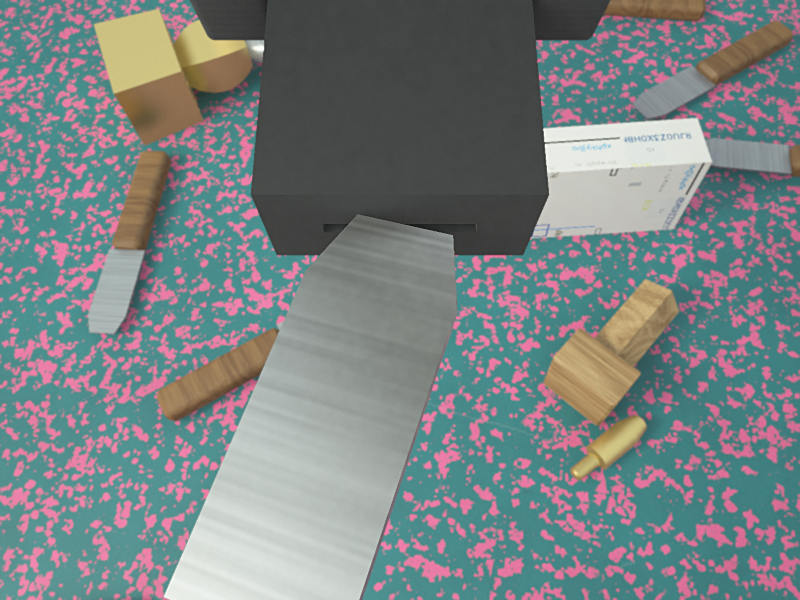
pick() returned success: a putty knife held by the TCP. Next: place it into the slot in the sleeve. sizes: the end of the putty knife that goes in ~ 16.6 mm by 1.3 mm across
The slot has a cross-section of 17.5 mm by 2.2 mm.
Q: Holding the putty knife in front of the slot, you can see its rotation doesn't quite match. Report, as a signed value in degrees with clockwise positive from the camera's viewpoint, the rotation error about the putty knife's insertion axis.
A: -10 degrees

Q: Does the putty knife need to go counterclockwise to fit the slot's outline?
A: No

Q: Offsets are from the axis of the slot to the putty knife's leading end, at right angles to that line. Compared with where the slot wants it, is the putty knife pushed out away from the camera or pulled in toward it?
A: Pulled in

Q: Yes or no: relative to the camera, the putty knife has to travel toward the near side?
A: No

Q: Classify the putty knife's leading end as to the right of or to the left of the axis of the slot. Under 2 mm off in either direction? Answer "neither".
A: neither

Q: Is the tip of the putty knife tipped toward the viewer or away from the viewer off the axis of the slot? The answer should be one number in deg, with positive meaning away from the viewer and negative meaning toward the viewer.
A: 2

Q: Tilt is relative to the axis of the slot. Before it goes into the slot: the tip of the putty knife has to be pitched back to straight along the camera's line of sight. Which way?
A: Toward the lens

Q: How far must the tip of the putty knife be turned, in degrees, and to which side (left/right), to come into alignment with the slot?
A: 19 degrees, left

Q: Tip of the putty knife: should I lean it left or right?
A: Left.

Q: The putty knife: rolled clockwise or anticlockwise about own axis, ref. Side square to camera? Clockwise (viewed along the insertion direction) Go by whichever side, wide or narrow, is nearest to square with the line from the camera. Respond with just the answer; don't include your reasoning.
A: anticlockwise
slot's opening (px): [399, 228]
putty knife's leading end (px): [404, 226]
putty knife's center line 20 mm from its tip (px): [337, 400]
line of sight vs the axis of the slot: 64 deg
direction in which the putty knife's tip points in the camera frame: [0.33, -0.88, 0.35]
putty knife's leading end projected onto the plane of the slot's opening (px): [404, 210]
